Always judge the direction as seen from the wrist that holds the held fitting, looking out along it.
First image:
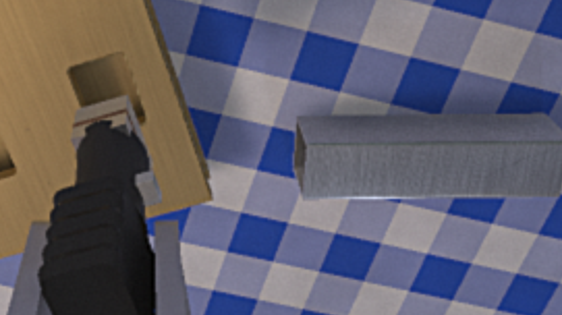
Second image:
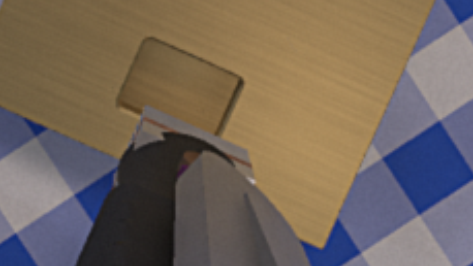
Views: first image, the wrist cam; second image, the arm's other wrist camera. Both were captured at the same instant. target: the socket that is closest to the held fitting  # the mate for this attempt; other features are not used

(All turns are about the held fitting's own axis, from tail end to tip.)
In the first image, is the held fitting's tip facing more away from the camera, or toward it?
Away
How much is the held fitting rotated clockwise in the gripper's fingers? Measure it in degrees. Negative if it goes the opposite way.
-18
